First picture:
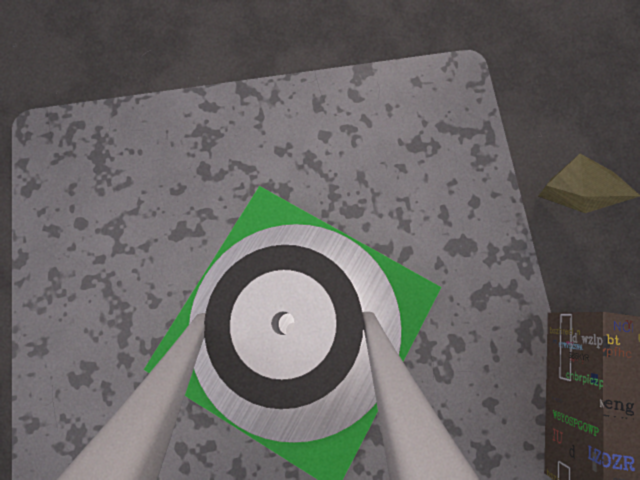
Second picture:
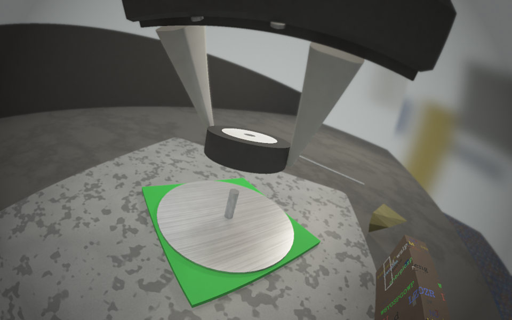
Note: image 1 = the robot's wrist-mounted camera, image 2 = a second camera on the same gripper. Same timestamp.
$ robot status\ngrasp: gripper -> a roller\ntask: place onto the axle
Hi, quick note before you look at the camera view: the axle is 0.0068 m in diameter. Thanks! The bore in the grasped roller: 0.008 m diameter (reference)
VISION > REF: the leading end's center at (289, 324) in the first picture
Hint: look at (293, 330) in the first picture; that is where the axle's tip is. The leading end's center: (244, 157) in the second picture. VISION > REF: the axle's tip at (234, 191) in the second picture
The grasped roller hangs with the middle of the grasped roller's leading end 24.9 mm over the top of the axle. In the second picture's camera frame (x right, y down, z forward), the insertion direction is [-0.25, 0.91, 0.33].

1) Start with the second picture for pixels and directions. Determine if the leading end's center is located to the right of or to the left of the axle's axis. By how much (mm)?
1.2 mm right

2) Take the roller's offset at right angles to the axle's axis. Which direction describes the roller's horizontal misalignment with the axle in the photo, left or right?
Right

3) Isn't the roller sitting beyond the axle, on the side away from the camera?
Yes

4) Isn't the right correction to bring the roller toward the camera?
Yes

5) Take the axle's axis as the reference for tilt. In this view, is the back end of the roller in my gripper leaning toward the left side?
Yes

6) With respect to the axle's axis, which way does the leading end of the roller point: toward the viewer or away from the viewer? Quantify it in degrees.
3 degrees toward
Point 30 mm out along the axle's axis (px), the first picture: (287, 333)
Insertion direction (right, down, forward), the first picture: [0.00, 0.19, 0.98]
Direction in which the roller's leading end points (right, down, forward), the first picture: [0.07, 0.23, 0.97]
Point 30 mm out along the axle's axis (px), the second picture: (244, 151)
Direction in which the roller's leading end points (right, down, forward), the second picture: [-0.21, 0.94, 0.28]
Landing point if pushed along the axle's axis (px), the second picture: (236, 189)
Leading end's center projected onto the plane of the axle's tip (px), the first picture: (293, 322)
